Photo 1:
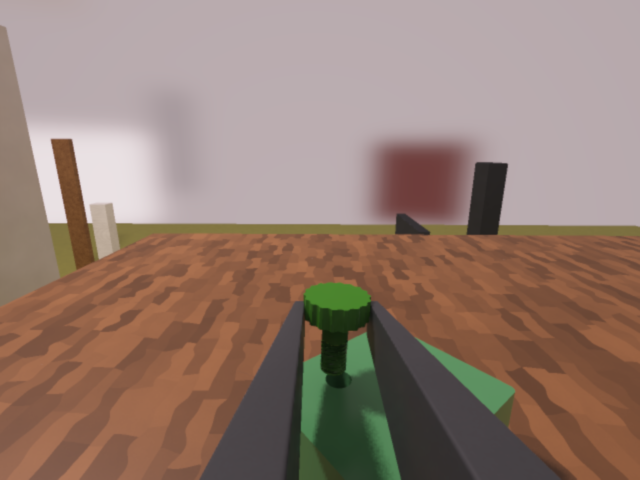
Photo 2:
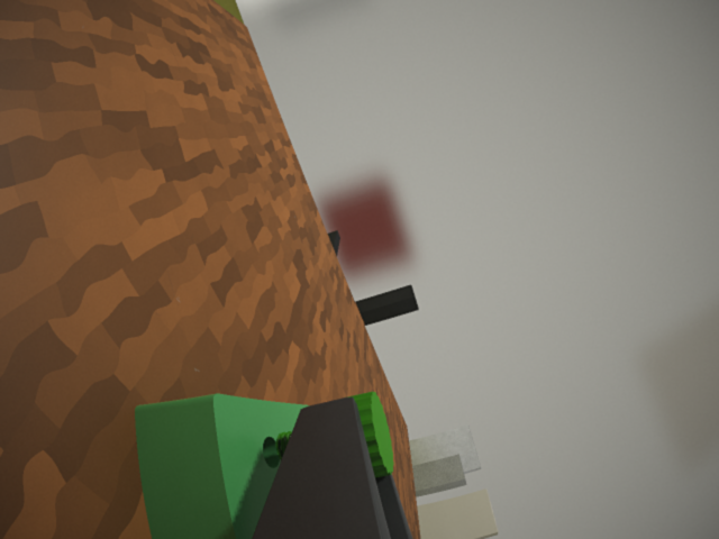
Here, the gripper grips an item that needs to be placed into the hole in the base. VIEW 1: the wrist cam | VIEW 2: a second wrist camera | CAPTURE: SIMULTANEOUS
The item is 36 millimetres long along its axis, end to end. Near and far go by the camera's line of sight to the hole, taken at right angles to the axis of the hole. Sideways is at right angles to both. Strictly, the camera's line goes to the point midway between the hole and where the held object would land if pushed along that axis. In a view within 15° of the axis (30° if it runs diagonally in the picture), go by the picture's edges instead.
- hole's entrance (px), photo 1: (338, 379)
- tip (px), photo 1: (332, 367)
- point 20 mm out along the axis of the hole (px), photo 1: (339, 340)
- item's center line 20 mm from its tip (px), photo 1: (335, 328)
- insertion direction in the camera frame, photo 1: [0.00, 0.97, 0.26]
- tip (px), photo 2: (283, 448)
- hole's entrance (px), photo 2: (271, 452)
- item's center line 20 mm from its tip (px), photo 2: (336, 441)
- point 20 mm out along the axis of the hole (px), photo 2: (321, 445)
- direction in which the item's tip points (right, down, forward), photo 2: [-0.96, 0.27, 0.11]
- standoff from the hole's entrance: 0.0066 m
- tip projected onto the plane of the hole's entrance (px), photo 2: (267, 450)
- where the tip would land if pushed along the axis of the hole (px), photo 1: (332, 380)
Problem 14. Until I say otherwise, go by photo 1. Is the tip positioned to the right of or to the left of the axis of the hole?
left
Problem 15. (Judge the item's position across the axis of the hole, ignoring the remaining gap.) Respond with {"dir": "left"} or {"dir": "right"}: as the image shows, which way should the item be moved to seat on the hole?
{"dir": "right"}
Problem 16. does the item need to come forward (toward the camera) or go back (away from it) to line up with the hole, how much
back, 1.0 mm
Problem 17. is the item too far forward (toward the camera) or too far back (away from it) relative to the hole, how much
too far forward, 1.0 mm
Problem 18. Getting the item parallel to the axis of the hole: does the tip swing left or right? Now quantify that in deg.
2° right
